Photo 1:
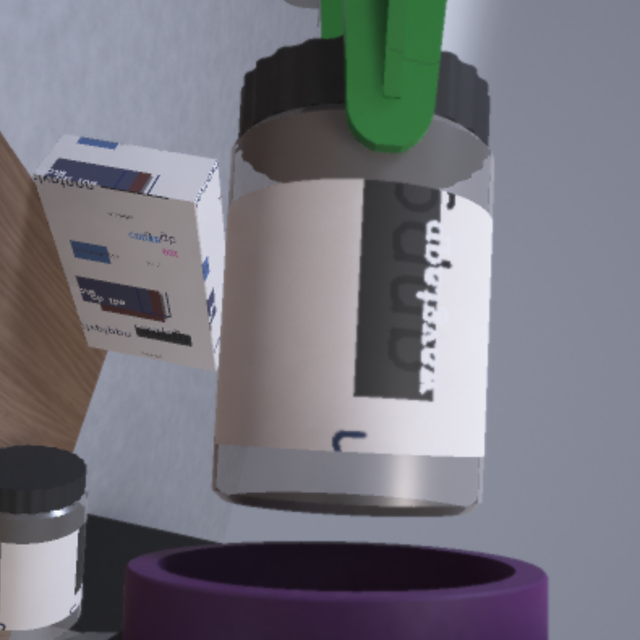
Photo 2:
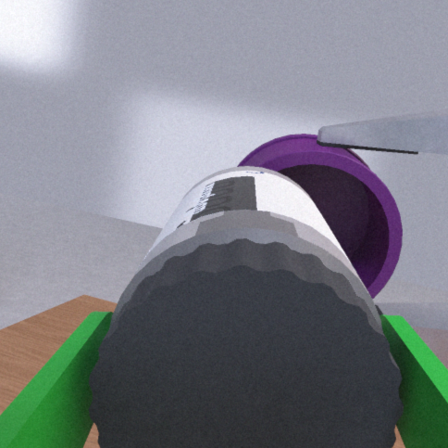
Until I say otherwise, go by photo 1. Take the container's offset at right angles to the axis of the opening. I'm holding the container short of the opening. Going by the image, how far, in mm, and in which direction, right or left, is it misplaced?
1.6 mm, right
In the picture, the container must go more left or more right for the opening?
More left
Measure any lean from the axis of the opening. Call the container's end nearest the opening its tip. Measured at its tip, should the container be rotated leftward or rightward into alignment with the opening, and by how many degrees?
Rightward, 2°
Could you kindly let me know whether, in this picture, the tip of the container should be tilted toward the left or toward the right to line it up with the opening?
The tip should be tilted toward the right.
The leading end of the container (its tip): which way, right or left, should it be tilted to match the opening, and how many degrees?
Right, 2°
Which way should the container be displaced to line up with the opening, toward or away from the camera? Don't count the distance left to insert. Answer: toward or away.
toward
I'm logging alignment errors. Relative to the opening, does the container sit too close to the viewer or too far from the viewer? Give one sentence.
It sits too far from the viewer.
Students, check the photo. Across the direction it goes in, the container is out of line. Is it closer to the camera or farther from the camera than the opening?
Farther
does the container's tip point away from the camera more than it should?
yes
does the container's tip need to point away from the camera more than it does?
no
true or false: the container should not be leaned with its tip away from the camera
true
